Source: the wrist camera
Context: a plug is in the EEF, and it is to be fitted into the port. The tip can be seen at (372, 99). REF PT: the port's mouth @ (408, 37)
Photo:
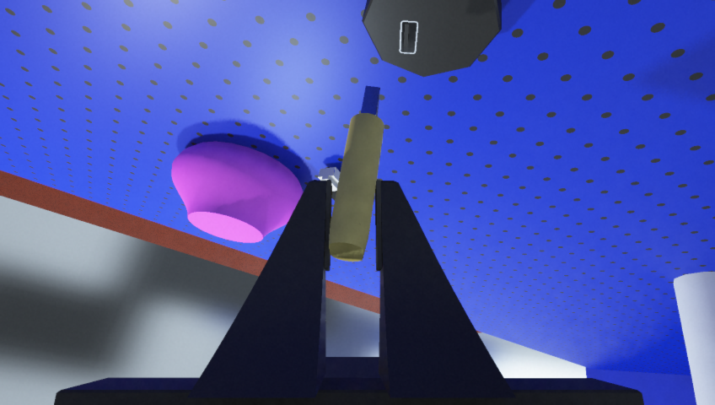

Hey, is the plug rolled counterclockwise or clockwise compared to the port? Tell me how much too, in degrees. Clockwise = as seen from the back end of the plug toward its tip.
clockwise, 4°

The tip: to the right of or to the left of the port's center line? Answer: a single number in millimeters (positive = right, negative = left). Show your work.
Tip at (372, 99), port at (408, 37)
Gap along the axis ≈ 29.5 mm
Pushed straight in, it lands at (385, 35)
Its miss has a component of 23.4 px left
Scale that way ≈ 2.85 px/mm
Offset = 23.4 / 2.85 = 8.2 mm
So: -8.2

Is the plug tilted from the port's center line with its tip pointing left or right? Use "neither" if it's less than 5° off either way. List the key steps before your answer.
Tip at (372, 99)
50 mm back along its center line: (347, 247)
If it were straight, that would be at (342, 246)
The difference has a component of 4.9 px right
At about 3.86 px/mm, that's 4.9 / 3.86 = 1.3 mm
Its back end leans asin(1.3 / 50) = 1° that way, so its tip points left
So: neither

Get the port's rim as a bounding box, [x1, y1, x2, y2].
[400, 21, 417, 52]

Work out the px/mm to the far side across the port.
2.4

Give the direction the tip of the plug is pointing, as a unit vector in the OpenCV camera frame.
[0.15, -0.89, 0.44]

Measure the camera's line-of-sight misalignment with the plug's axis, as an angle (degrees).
48°

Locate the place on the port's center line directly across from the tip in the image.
(398, 102)

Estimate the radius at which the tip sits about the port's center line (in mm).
8.3 mm
